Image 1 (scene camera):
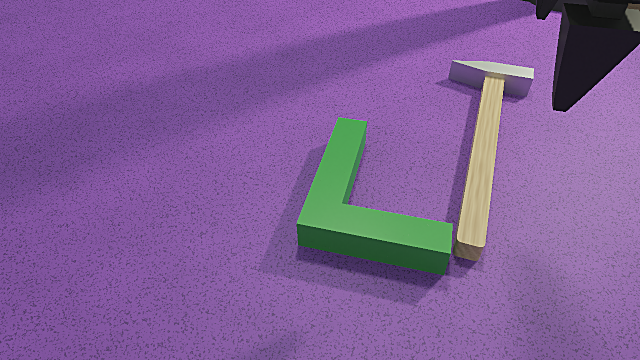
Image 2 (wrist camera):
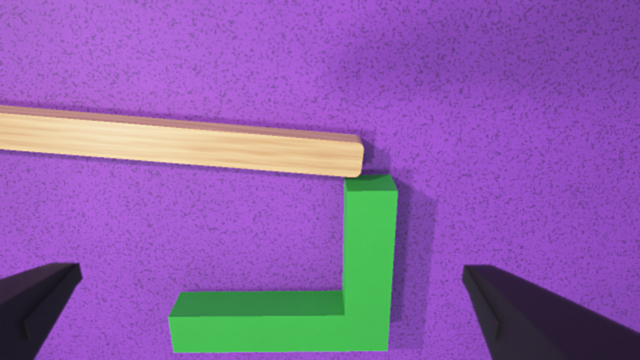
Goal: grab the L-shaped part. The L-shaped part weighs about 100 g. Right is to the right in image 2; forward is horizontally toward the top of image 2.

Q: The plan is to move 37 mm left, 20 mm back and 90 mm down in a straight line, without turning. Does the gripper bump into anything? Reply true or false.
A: false
